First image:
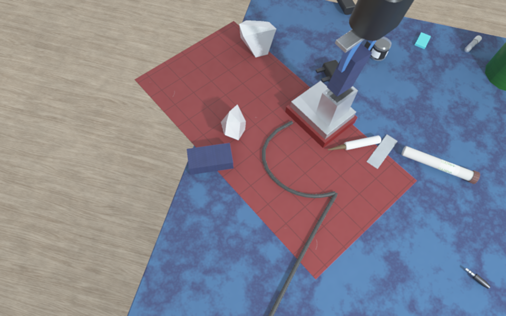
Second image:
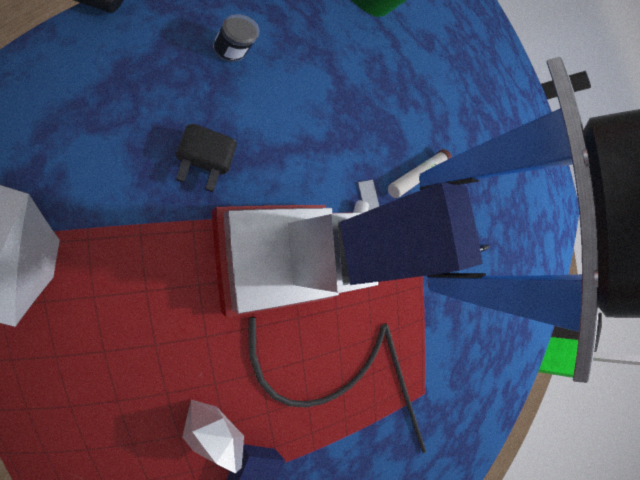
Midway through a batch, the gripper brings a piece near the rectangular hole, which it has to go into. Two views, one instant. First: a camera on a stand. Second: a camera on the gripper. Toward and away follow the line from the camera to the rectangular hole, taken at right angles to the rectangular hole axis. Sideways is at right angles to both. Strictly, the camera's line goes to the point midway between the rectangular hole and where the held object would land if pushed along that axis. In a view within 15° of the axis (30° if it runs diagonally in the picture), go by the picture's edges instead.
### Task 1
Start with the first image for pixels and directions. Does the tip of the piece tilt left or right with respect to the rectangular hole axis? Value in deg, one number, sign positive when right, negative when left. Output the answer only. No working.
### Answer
-5.6
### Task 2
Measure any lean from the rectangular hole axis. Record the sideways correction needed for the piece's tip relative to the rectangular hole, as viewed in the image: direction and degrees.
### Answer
Right, 5.6°
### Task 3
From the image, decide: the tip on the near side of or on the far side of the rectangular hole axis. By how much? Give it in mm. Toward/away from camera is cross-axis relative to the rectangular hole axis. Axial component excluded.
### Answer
1.6 mm to the far side
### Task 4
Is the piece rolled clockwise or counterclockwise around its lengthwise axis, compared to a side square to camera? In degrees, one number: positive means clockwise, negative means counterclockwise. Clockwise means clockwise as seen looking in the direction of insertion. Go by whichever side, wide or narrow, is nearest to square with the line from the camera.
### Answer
21.4
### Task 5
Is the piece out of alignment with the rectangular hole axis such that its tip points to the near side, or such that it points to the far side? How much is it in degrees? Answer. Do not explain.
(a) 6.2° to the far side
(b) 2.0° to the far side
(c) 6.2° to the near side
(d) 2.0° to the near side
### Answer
c
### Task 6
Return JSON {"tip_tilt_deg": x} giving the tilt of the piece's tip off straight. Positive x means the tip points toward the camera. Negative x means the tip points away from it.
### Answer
{"tip_tilt_deg": 6.2}
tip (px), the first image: (339, 86)
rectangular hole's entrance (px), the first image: (340, 91)
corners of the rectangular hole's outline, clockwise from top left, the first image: (326, 93), (343, 81), (353, 90), (337, 102)
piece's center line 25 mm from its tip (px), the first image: (346, 74)
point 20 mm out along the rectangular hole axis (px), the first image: (343, 82)
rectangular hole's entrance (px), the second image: (356, 251)
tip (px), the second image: (359, 251)
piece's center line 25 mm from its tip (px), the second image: (392, 243)
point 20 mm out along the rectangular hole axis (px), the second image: (380, 250)
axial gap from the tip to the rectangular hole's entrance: 7.5 mm
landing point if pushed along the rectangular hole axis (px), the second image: (351, 251)
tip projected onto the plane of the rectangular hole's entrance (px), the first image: (338, 90)
